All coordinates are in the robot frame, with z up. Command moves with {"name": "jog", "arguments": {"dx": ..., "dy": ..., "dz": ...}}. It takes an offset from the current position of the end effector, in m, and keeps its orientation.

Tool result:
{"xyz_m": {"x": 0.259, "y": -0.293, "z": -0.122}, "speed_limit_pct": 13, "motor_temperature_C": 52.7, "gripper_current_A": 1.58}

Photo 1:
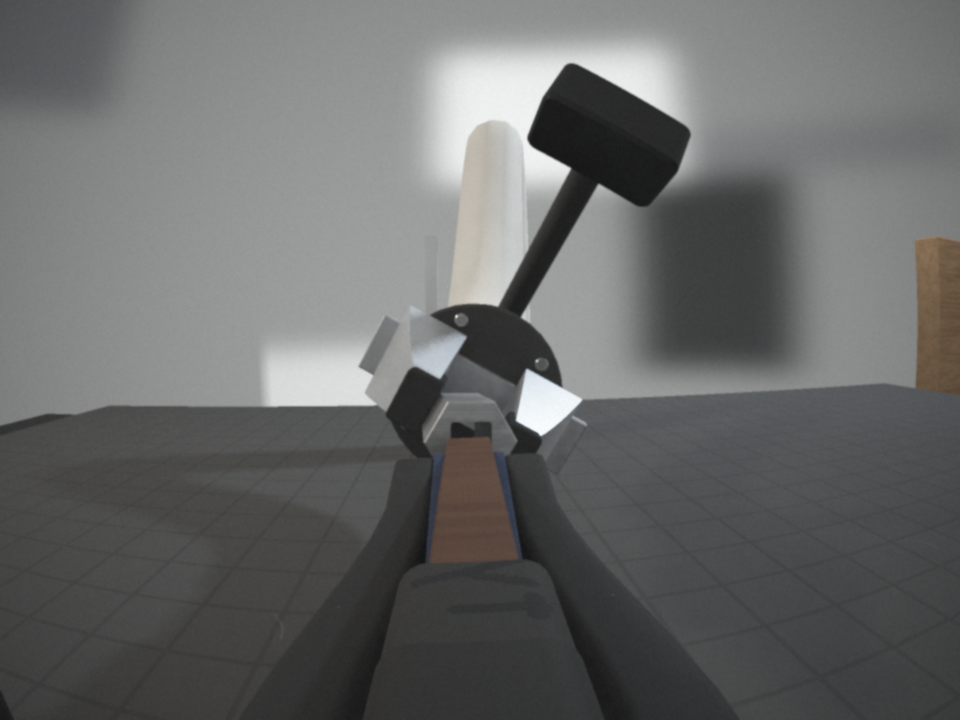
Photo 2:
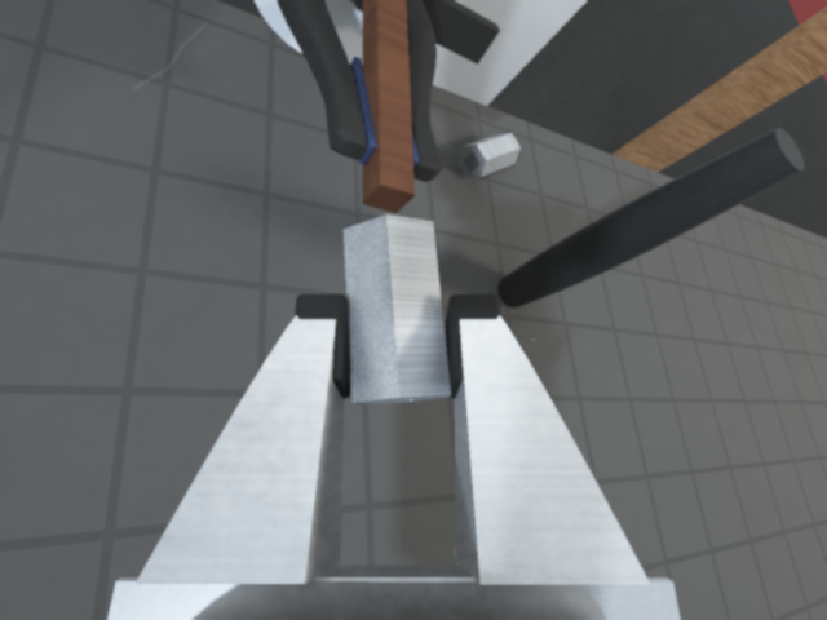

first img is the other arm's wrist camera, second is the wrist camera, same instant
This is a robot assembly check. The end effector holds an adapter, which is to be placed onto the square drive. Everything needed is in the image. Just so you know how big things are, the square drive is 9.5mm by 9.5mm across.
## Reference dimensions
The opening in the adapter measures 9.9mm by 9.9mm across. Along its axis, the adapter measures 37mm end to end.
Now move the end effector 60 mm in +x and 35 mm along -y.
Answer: {"name": "jog", "arguments": {"dx": 0.060, "dy": -0.035, "dz": 0.000}}
